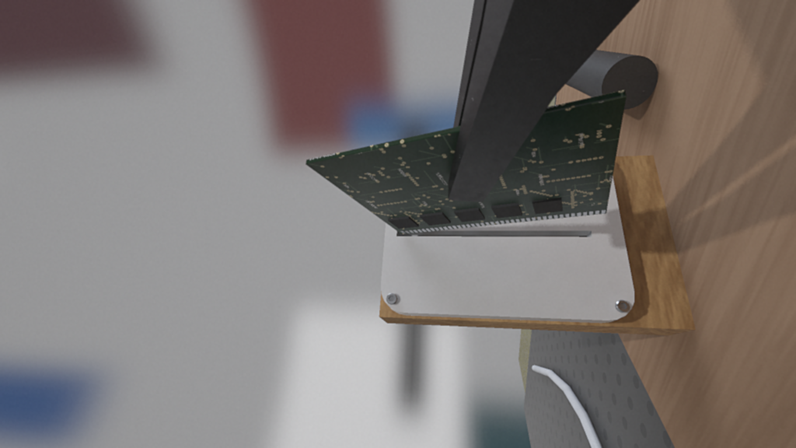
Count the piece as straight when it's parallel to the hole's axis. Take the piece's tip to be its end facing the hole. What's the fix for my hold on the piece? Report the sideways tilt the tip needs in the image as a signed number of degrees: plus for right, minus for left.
-15°

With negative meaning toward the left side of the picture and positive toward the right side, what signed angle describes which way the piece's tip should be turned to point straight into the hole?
-15°

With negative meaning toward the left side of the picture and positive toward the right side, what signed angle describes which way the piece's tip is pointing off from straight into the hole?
+15°

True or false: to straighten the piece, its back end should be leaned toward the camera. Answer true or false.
false

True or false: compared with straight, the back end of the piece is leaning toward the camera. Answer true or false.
true

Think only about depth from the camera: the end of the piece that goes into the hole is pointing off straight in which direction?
Away from the camera
